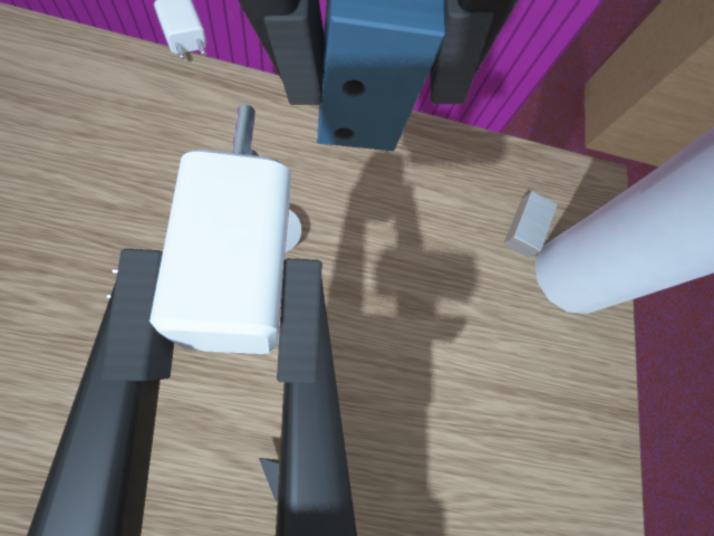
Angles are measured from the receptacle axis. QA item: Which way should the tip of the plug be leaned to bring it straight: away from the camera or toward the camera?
The tip should be leaned 3° toward the camera.
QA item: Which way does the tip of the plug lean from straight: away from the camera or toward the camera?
The tip leans 3° away from the camera.
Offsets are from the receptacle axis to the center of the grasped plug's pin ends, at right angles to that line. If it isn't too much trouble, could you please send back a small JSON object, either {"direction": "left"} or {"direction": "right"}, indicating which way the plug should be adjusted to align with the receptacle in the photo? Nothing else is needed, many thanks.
{"direction": "right"}
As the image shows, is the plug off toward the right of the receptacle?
No
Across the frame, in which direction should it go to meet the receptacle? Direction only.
right
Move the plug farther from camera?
No
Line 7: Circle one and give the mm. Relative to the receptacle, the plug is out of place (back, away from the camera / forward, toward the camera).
Back, away from the camera, 9.8 mm
